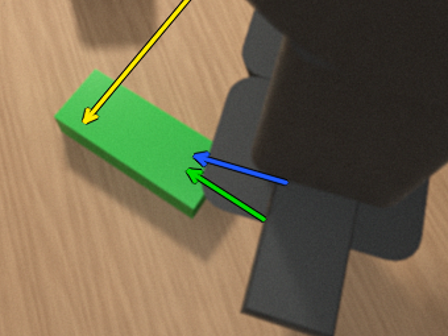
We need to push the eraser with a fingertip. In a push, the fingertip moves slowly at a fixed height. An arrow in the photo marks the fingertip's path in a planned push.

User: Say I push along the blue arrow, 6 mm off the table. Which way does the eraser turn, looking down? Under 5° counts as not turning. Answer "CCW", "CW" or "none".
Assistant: none
